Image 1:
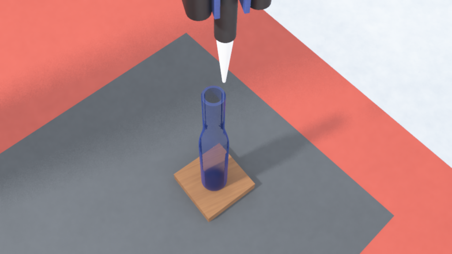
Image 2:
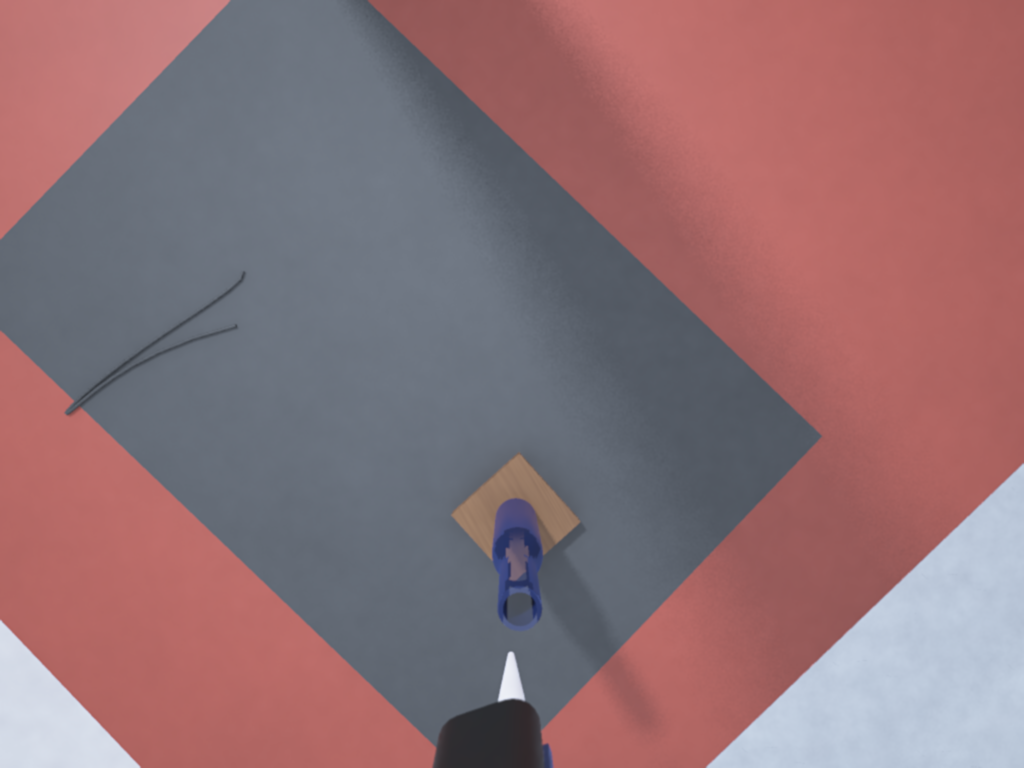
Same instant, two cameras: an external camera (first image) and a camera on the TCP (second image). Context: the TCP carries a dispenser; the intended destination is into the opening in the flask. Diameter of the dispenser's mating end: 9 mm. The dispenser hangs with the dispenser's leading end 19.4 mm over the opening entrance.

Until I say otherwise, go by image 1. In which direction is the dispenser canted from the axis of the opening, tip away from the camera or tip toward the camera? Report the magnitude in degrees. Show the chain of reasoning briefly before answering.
If it were straight, the dispenser would be seen about 36° from end-on
It's seen about 36° from end-on
Its tail end leans 36 - 36 = 0°
Answer: 0 degrees
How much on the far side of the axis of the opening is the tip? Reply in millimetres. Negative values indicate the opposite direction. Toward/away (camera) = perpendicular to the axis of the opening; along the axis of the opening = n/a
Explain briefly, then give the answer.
Image 1: tip at (224, 81), opening at (213, 95)
Image 2: tip at (511, 654), opening at (519, 609)
Let g be the gap along the axis, d the offset away from image 1's camera, and s the offset to the right in image 1
s ≈ 6.2 mm
In image 1 it looks 7.9 mm out along the axis: 0.56 g + 0.83 d - 0.02 s = 7.9
In image 2 it looks -3.3 mm across the axis (right is positive): 1.0 d + 0.02 s = -3.3
Solving: g = 19.4 mm, d = -3.4 mm
Answer: -3.4
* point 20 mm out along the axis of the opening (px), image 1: (213, 75)
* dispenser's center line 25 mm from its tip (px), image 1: (224, 52)
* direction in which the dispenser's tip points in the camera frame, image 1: [-0.02, 0.50, 0.87]
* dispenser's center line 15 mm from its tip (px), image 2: (511, 679)
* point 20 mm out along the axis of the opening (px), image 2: (521, 634)
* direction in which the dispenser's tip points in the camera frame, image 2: [-0.01, 0.01, 1.00]
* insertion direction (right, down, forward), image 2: [0.00, 0.00, 1.00]
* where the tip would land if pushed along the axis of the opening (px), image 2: (510, 628)
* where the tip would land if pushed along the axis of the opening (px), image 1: (223, 100)
